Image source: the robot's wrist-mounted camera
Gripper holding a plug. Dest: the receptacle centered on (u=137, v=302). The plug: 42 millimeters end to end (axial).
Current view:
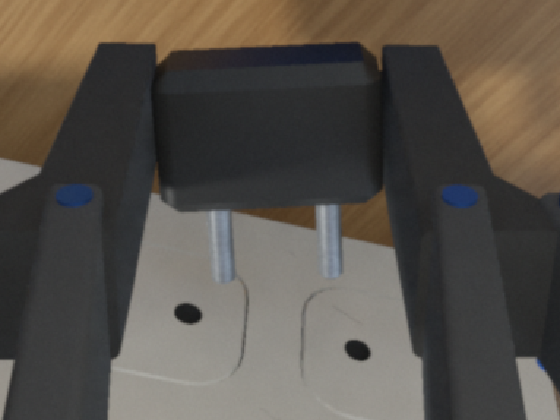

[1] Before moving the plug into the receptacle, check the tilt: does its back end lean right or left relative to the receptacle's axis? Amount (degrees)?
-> left, 19 degrees
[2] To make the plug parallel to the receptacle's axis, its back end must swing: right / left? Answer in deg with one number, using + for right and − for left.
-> +19
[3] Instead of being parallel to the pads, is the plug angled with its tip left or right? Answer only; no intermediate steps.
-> right
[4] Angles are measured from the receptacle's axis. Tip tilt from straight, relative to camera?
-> 9° toward the camera.
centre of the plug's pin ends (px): (277, 276)
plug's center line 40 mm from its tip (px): (265, 65)
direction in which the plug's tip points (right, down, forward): [0.04, 0.94, 0.34]
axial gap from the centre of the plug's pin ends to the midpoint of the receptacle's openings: 14 mm
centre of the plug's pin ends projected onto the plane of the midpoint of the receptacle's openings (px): (258, 331)
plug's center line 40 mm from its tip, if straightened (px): (342, 95)
